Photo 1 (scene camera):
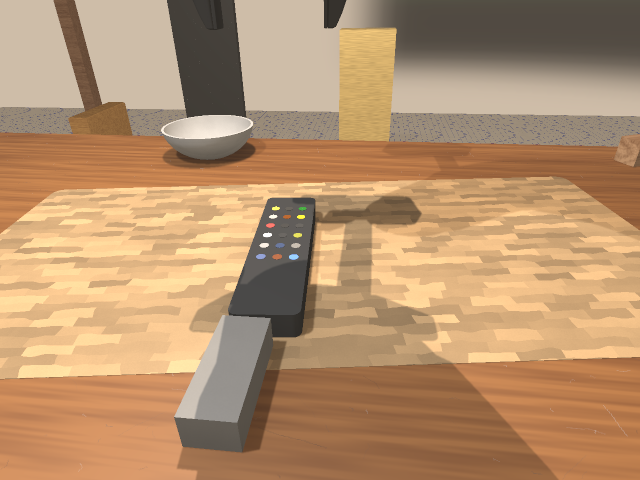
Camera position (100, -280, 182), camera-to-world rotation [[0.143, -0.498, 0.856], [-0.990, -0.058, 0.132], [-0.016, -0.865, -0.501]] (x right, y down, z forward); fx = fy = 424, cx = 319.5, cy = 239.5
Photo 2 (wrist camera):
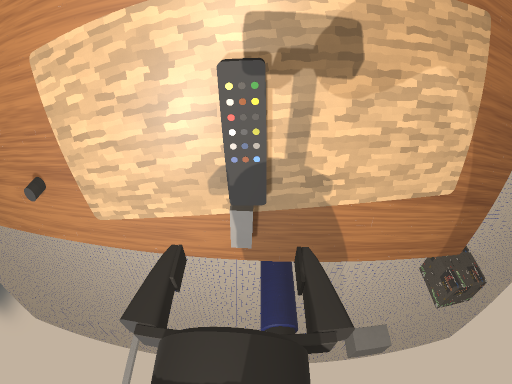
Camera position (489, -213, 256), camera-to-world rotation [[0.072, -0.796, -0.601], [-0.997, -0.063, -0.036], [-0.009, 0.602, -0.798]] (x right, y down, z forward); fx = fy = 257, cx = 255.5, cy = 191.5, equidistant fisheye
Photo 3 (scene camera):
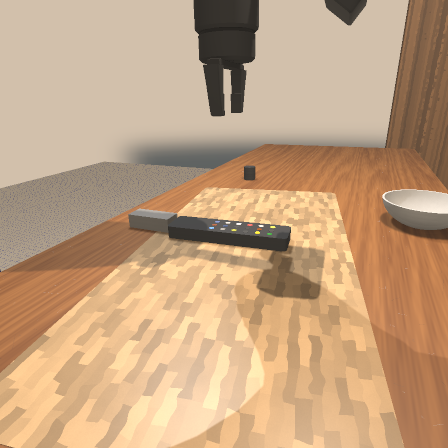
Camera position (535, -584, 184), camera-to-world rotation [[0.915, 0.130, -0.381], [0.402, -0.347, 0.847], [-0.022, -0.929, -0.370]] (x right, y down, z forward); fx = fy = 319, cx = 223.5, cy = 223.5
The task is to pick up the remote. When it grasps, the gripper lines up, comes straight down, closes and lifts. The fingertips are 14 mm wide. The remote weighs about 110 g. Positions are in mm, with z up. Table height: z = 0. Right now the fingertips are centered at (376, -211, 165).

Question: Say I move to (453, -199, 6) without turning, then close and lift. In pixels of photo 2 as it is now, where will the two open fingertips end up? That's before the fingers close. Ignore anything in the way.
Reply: (208, 63) and (274, 62)

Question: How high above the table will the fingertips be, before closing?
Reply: 6 mm

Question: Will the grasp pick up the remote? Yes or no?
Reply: Yes

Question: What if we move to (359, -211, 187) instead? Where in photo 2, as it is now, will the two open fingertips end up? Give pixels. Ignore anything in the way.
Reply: (181, 300) and (293, 304)

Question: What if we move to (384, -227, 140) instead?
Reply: (217, 214) and (319, 215)

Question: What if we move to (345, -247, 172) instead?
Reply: (245, 294) and (341, 291)

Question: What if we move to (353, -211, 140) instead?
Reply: (195, 246) and (285, 247)

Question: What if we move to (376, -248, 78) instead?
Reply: (252, 173) and (327, 174)

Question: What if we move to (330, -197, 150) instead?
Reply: (178, 273) and (262, 276)

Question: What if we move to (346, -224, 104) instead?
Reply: (219, 219) and (297, 219)

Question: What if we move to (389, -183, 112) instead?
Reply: (161, 178) and (249, 178)
